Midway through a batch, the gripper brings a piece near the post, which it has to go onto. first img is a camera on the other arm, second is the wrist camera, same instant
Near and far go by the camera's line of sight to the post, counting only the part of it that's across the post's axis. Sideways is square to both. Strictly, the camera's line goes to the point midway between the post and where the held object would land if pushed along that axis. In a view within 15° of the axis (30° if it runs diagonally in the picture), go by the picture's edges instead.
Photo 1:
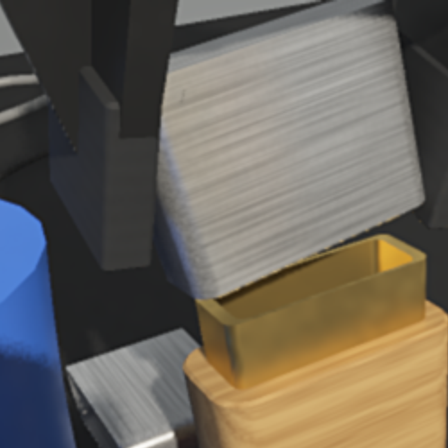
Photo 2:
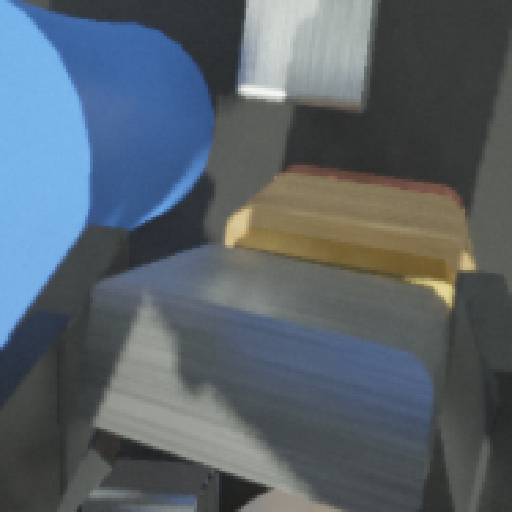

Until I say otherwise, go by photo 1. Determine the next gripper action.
Swing the piece's tail end 9 deg right and 3 deg to the near side, pivoting on its leading end. Move the piece 1.8 mm right and 1.2 mm to the far side. Then guide it straight on.
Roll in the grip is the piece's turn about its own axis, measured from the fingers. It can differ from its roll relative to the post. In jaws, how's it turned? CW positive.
+2°
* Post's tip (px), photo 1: (313, 276)
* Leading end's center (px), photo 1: (298, 239)
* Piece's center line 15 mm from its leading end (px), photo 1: (272, 140)
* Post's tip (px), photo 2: (332, 303)
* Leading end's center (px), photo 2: (311, 320)
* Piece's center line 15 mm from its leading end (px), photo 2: (278, 350)
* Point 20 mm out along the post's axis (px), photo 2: (309, 364)
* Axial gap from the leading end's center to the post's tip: 6.9 mm
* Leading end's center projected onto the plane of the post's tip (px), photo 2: (319, 302)
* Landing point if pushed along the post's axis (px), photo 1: (302, 280)
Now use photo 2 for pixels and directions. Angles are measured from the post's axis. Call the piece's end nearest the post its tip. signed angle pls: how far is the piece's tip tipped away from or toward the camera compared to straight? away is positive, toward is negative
+5°
